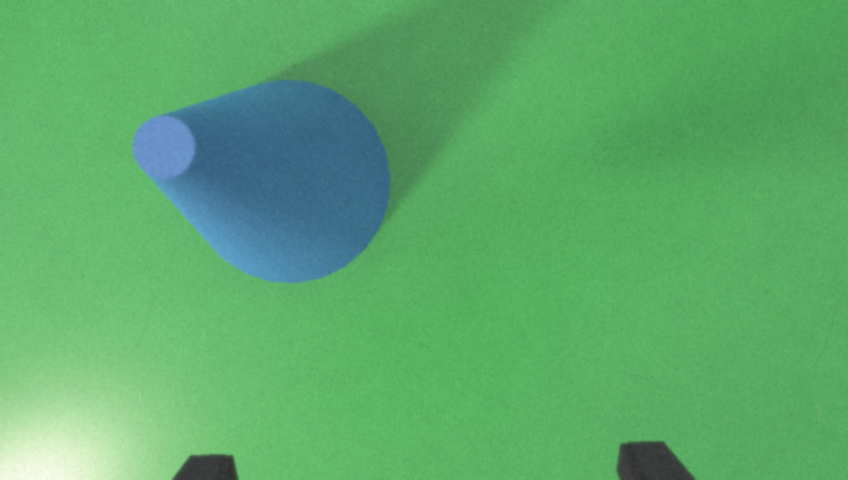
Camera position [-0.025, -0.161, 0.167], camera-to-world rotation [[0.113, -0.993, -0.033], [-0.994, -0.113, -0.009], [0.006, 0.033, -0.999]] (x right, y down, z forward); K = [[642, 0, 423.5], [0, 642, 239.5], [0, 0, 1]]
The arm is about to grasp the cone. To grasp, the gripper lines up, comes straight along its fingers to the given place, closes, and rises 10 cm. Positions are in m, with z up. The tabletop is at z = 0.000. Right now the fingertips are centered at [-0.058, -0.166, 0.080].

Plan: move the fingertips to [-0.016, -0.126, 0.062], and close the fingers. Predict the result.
It's held firmly, and lifts cleanly.

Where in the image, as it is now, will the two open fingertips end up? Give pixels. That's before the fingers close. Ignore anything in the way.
[46, 145] and [369, 136]

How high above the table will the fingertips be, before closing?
0.062 m
